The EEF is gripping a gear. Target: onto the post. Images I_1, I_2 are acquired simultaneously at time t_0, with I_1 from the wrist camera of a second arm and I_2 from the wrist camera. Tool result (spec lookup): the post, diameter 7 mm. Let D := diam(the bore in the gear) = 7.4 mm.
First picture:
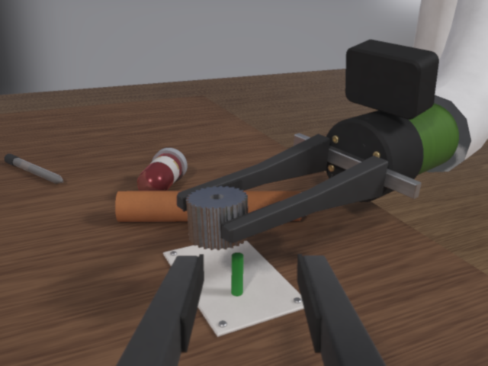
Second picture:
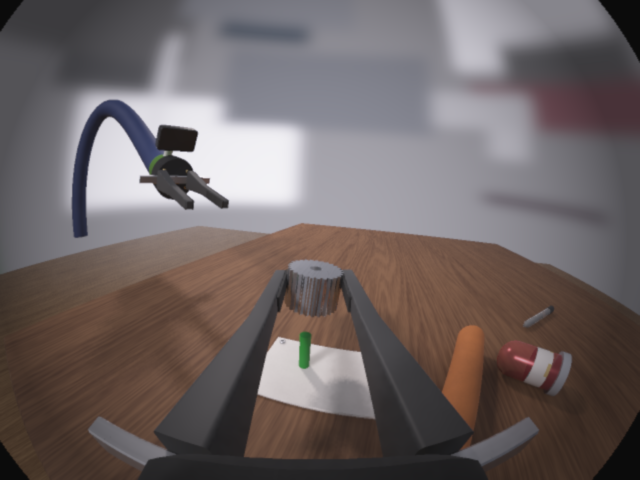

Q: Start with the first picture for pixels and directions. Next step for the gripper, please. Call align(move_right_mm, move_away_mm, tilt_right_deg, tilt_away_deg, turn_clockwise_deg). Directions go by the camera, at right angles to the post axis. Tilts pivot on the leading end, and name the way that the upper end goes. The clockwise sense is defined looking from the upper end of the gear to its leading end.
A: align(10.2, 5.6, 3, -4, 0)
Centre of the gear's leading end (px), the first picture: (219, 236)
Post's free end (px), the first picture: (237, 255)
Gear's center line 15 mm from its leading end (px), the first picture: (217, 210)
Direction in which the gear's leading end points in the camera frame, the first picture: [0.03, 0.94, 0.34]
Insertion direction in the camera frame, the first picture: [-0.02, 0.92, 0.40]
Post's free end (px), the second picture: (305, 334)
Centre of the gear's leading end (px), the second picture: (310, 303)
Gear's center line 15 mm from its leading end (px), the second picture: (314, 281)
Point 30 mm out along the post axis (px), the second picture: (307, 289)
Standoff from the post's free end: 1.56 cm
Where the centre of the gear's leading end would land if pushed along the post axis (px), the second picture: (309, 324)
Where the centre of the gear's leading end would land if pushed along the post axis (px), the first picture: (219, 260)
